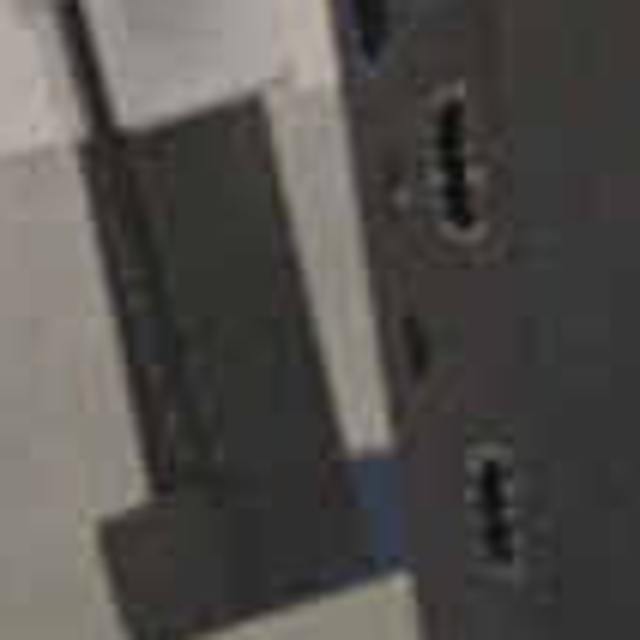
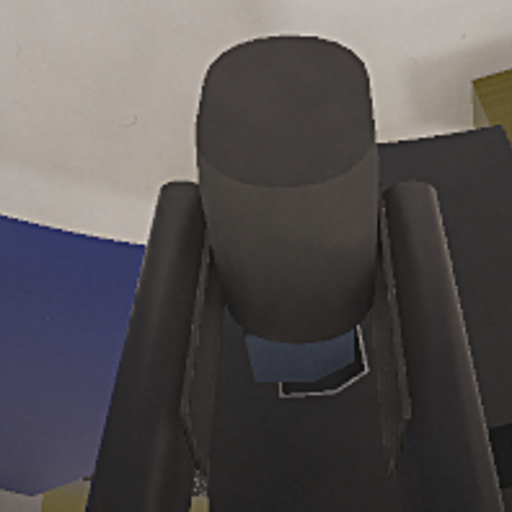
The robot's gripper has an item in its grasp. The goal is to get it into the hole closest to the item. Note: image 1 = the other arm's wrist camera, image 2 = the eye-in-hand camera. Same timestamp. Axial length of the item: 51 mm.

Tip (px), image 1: (385, 505)
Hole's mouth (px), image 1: (494, 511)
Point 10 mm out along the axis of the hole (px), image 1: (446, 523)
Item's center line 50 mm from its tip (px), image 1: (126, 587)
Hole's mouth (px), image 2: (317, 338)
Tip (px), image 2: (305, 322)
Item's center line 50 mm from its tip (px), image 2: (285, 111)
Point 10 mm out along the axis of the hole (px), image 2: (319, 317)
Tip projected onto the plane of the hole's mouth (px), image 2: (303, 369)
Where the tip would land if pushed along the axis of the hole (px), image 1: (497, 478)
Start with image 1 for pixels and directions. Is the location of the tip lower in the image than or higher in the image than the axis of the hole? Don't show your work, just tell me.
Higher
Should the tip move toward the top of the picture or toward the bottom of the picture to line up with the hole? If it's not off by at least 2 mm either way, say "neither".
Down
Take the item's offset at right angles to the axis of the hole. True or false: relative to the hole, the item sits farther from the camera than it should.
False
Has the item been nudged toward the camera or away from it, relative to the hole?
Toward it
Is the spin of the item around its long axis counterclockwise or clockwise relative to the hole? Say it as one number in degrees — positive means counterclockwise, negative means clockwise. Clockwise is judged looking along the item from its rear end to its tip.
-6
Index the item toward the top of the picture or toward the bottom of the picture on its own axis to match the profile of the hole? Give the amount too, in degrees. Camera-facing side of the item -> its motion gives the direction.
Up, 6°
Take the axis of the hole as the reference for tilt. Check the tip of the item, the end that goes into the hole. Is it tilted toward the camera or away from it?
Away from it
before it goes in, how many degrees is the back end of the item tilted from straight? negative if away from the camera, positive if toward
+2°
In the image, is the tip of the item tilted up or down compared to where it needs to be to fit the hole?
up
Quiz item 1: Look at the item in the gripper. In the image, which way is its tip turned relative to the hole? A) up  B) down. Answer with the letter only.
A
